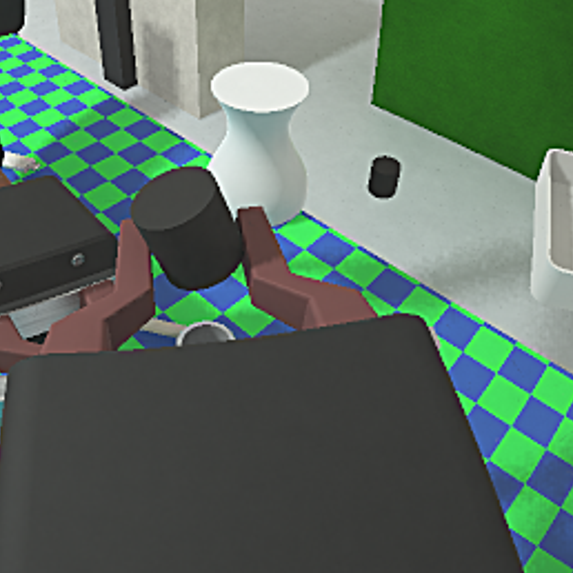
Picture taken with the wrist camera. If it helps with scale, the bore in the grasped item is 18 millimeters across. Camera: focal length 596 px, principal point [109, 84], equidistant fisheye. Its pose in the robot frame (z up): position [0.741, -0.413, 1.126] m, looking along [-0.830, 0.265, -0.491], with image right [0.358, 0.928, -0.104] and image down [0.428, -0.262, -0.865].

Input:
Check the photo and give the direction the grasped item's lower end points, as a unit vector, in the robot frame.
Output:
[0.17, 0.29, -0.94]

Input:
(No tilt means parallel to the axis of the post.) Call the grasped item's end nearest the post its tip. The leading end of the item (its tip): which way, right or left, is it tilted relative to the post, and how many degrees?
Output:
Right, 20°

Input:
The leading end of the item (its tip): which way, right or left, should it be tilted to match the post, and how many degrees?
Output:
Left, 20°

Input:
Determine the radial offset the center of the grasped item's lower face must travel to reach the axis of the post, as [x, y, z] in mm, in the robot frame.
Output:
[4.1, -1.6, 0.0]

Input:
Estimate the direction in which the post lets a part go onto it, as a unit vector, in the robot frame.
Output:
[0.00, 0.00, -1.00]

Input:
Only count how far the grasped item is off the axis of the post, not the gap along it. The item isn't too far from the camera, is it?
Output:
Yes, it is.
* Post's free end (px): [206, 343]
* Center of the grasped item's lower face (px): [205, 258]
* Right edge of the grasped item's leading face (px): [245, 247]
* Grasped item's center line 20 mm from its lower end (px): [174, 200]
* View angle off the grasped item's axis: 47°
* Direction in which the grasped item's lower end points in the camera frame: [0.43, 0.81, 0.40]
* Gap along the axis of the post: 30 mm
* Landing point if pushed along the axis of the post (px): [204, 331]
